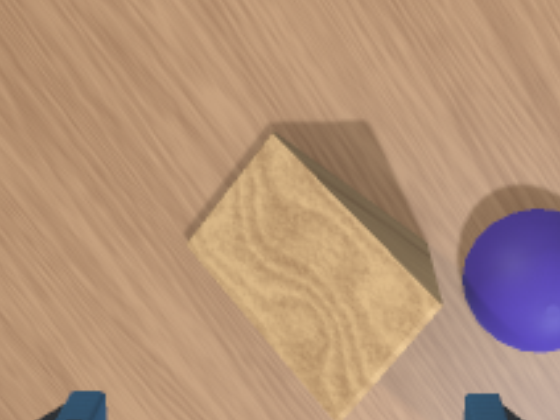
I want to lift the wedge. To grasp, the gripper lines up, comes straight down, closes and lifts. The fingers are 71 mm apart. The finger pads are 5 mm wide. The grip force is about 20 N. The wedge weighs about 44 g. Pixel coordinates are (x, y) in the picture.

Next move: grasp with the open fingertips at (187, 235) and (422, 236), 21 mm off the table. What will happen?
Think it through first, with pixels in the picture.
Way in: clear.
The fingers overlap it by 15 mm from their tips.
They meet a corner or a slope.
That's too steep for friction to hold.
Answer: It slips out of the fingers as they lift.
